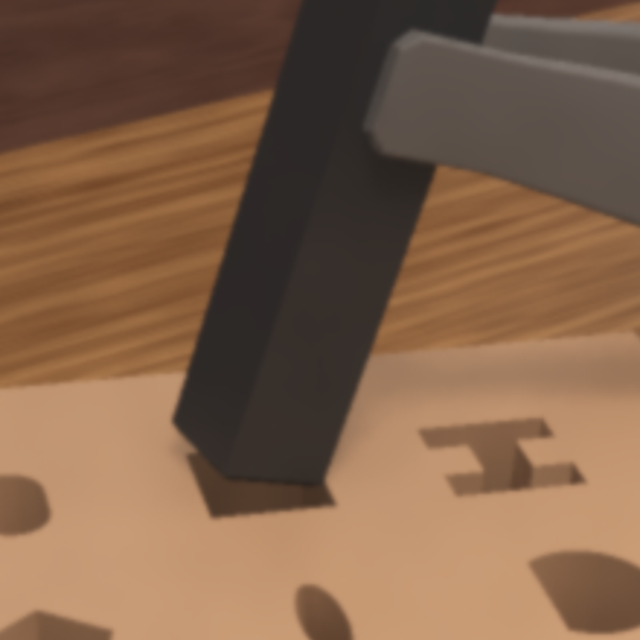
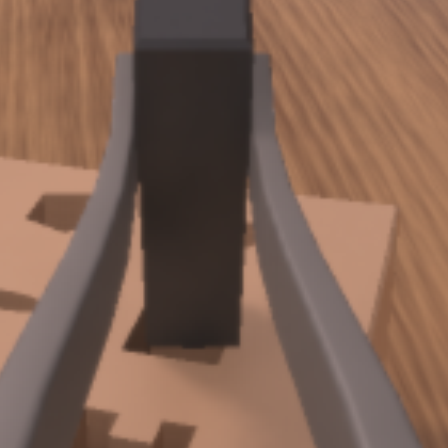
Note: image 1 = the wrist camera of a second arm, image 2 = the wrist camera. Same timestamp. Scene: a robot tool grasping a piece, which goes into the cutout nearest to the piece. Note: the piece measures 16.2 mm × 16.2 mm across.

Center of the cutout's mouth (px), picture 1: (259, 479)
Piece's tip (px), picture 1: (244, 459)
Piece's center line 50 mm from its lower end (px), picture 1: (367, 94)
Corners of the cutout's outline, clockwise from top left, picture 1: (184, 454), (305, 442), (337, 506), (211, 519)
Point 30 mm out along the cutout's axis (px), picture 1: (267, 273)
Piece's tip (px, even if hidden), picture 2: (193, 314)
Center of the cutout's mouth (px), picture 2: (182, 329)
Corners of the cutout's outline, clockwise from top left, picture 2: (149, 296), (240, 309), (217, 365), (120, 350)
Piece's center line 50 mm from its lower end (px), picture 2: (193, 116)
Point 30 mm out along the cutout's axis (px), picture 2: (180, 184)
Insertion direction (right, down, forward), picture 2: [0.01, 0.94, 0.33]
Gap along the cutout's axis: 2.4 mm
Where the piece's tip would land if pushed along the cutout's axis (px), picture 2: (193, 325)
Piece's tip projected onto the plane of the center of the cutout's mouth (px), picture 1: (244, 475)
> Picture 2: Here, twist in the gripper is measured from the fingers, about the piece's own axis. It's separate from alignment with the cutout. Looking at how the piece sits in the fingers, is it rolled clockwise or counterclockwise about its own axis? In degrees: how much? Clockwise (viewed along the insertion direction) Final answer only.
0°
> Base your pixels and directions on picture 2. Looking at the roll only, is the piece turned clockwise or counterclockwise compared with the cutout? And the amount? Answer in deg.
Counterclockwise, 15°
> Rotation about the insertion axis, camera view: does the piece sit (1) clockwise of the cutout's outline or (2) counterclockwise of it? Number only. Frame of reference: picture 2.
2
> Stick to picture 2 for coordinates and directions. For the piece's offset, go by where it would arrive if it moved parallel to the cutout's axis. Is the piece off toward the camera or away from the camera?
away from the camera
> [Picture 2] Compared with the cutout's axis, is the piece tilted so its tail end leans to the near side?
Yes
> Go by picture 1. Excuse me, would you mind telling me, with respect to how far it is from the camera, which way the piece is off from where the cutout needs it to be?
Too far from the camera
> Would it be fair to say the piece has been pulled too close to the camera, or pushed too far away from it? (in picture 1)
pushed
